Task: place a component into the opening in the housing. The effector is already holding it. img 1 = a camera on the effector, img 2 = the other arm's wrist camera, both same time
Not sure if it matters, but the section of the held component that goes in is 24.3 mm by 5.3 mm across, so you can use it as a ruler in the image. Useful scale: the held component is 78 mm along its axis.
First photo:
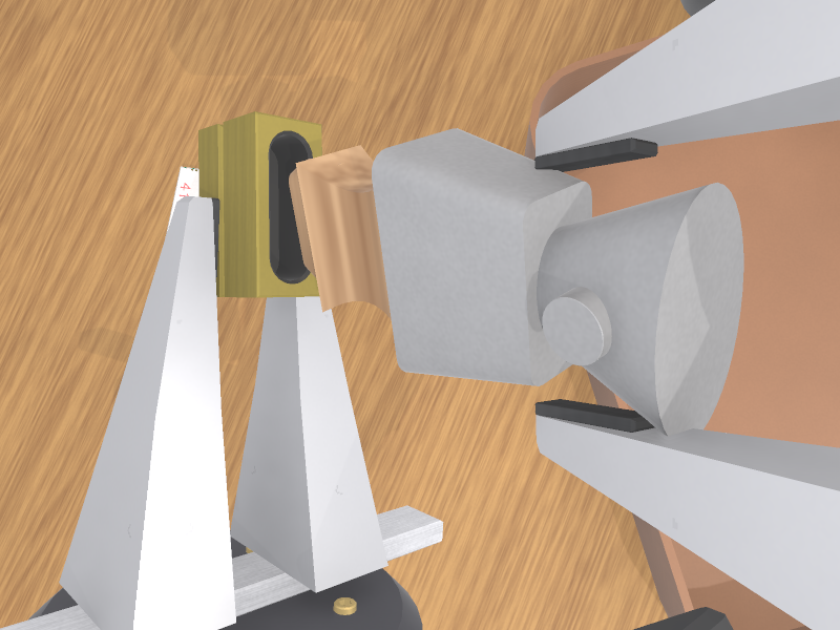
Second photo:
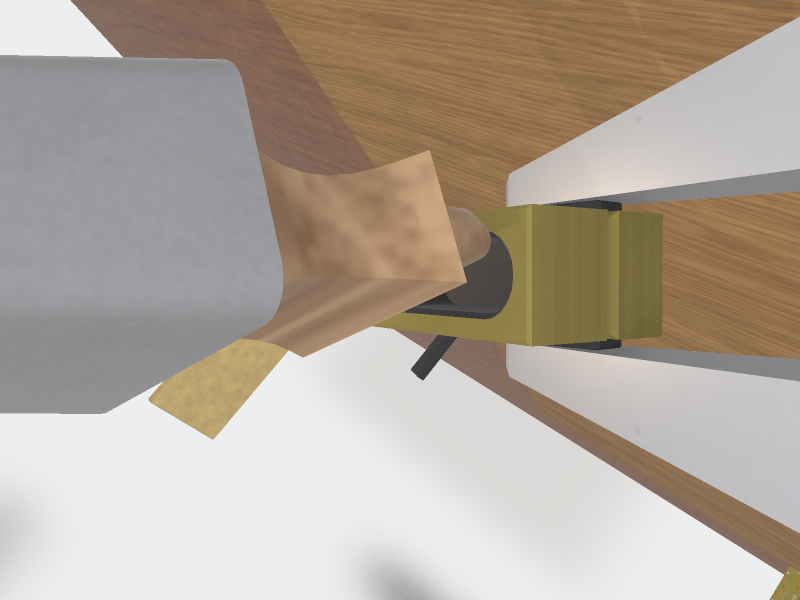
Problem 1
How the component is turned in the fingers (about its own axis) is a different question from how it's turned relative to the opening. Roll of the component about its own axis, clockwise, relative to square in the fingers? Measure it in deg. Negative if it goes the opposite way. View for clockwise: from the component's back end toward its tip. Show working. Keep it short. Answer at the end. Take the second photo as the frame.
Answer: Across its tip, its midline runs from [424, 248] to [433, 281]
Square in the fingers, that would run from [428, 247] to [429, 282]
So it's rolled about 20° counterclockwise
So: -20

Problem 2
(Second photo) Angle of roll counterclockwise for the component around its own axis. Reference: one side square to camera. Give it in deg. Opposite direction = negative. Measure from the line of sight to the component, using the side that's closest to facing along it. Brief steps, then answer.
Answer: Across its tip, its midline runs from [424, 248] to [433, 281]
Square to the camera, that would run from [429, 247] to [428, 282]
So it's rolled about 21° counterclockwise
So: +21

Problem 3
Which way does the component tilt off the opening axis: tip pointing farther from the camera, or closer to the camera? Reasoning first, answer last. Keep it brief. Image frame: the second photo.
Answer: If it were straight, the component would be seen about 55° from end-on
It's seen about 43° from end-on
Its back end leans 55 - 43 = 12° closer to the camera, so its tip points farther from the camera
So: Farther

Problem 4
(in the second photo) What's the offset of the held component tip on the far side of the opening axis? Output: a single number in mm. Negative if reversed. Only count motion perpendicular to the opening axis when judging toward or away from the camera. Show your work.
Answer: The second photo: tip at [429, 265], opening at [435, 275]
The first photo: tip at [305, 220], opening at [291, 207]
Let g be the gap along the axis, d the offset away from the second photo's camera, and s the offset downward in the second photo
s ≈ -1.3 mm
In the second photo it looks 0.8 mm out along the axis: 0.82 g + 0.58 d + 0.01 s = 0.8
In the first photo it looks 2.7 mm across the axis (down is positive): -0.98 d - 0.2 s = 2.7
Solving: g = 2.8 mm, d = -2.5 mm
So: -2.5

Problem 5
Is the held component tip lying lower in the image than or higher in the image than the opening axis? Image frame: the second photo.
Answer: Higher

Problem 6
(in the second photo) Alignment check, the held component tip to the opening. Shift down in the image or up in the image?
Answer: Down

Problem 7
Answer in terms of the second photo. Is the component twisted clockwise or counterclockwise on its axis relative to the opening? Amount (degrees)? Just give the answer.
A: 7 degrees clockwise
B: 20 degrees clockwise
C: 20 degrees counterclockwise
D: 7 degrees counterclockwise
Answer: C
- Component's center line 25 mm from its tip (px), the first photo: [392, 242]
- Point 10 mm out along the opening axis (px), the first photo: [323, 203]
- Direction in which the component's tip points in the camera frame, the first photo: [-0.69, -0.22, 0.69]
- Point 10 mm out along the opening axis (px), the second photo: [366, 275]
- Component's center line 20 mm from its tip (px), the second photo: [293, 263]
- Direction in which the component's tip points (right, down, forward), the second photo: [0.71, -0.01, 0.71]
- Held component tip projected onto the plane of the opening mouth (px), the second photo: [447, 265]
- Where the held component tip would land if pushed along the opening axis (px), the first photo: [297, 221]
